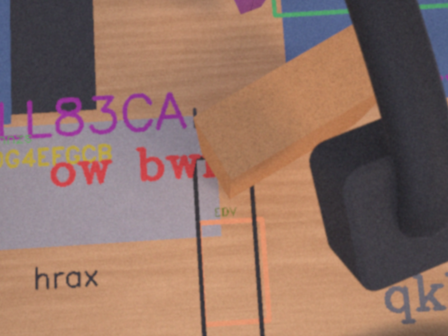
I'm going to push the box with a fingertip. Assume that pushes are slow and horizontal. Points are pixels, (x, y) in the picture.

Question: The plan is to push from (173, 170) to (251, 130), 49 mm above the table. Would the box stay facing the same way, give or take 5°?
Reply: Yes
